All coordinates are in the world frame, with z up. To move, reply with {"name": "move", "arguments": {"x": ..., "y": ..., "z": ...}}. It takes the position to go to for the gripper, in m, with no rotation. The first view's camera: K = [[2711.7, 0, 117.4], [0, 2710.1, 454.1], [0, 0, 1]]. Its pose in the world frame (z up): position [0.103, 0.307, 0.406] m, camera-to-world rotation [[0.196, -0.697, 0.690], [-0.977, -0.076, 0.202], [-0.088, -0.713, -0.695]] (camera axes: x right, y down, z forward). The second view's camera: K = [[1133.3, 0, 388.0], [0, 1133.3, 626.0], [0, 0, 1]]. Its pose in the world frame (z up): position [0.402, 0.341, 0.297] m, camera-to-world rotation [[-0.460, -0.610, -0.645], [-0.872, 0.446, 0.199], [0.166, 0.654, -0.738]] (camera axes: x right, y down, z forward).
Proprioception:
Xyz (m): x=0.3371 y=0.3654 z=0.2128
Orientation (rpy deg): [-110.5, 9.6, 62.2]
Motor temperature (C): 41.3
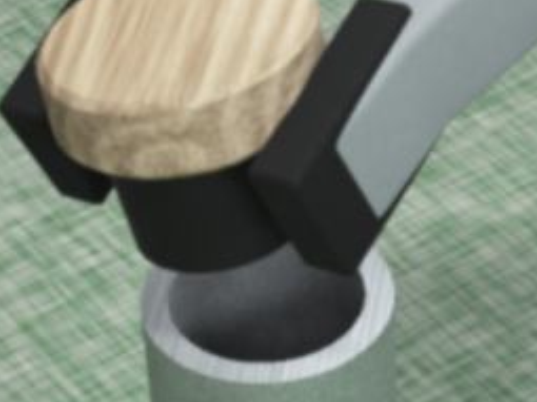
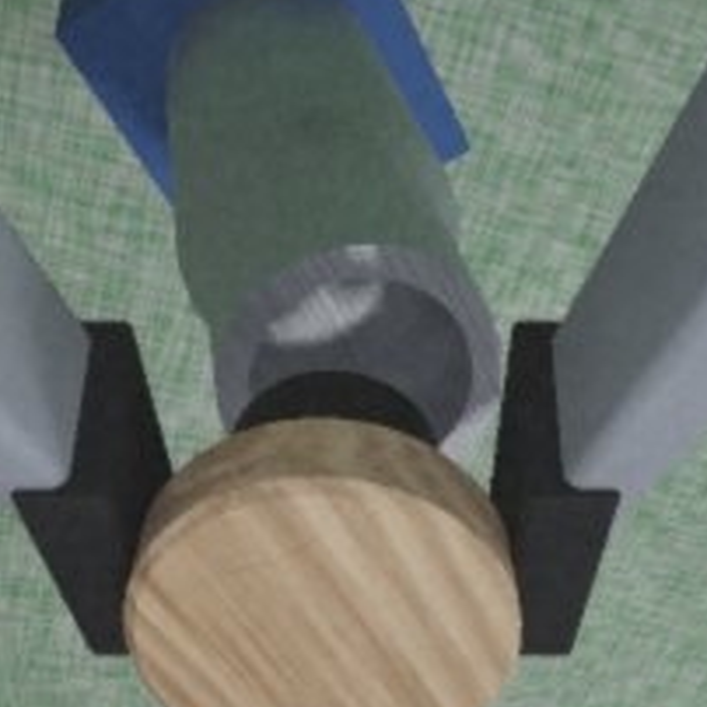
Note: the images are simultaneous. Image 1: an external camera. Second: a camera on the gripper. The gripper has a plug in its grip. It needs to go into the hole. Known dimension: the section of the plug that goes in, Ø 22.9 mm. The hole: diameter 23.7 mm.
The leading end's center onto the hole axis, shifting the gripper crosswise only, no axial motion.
{"name": "move", "arguments": {"x": 0.3368, "y": 0.3605, "z": 0.2128}}

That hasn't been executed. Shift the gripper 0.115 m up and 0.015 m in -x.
{"name": "move", "arguments": {"x": 0.3221, "y": 0.3654, "z": 0.3278}}
